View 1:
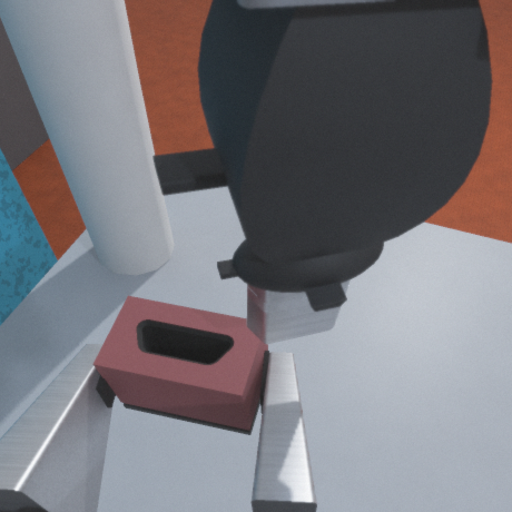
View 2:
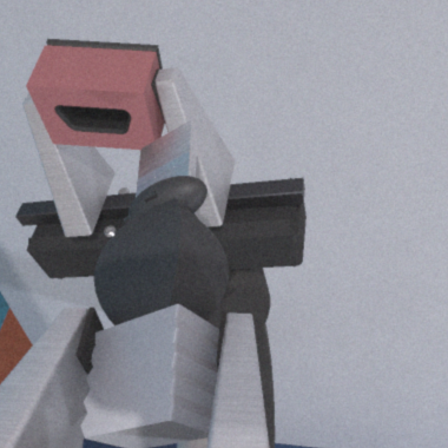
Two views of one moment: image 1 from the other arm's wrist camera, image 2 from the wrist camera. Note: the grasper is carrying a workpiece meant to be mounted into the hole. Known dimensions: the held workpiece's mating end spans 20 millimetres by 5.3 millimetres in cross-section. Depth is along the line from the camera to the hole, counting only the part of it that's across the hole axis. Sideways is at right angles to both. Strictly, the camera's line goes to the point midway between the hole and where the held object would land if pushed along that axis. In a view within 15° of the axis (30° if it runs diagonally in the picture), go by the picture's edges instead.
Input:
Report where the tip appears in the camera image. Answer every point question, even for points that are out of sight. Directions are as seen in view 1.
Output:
[295, 327]
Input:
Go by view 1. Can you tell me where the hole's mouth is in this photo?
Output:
[181, 342]
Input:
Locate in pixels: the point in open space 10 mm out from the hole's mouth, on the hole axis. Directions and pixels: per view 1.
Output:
[171, 316]
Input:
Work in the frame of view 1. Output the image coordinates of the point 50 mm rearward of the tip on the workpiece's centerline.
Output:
[342, 89]
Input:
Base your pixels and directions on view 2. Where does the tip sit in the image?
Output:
[171, 140]
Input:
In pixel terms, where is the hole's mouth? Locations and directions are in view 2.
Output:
[95, 120]
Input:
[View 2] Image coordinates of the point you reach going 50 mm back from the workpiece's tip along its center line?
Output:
[160, 288]
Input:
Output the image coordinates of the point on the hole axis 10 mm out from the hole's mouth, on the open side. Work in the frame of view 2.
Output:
[87, 143]
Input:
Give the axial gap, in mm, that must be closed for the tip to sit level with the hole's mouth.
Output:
10.2 mm
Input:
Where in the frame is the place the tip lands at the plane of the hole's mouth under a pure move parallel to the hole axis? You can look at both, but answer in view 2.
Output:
[177, 116]
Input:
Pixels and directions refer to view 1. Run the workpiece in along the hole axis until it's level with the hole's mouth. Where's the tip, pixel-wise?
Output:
[295, 353]
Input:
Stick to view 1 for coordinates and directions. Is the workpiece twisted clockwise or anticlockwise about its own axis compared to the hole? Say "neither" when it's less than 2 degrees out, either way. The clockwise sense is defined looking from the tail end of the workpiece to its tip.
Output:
anticlockwise
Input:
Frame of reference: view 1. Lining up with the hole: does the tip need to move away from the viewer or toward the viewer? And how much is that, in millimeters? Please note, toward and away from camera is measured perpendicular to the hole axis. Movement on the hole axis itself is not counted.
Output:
away, 8.5 mm
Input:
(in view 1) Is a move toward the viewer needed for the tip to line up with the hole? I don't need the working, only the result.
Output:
no
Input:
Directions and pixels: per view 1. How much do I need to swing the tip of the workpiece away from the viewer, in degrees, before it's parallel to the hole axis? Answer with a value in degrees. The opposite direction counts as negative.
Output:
-6
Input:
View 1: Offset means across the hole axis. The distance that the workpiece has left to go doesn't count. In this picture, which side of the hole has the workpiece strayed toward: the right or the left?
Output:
It has strayed toward the right.
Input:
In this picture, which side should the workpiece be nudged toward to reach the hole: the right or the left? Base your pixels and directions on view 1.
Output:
It should be nudged toward the left.
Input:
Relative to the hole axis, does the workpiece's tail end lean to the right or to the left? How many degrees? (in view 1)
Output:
right, 5 degrees
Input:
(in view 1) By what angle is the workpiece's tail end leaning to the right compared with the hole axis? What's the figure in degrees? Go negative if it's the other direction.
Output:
5
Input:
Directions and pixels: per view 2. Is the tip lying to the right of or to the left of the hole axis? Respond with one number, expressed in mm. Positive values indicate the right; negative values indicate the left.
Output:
22.1
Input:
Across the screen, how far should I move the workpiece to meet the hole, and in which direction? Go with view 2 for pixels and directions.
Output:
22.1 mm to the left
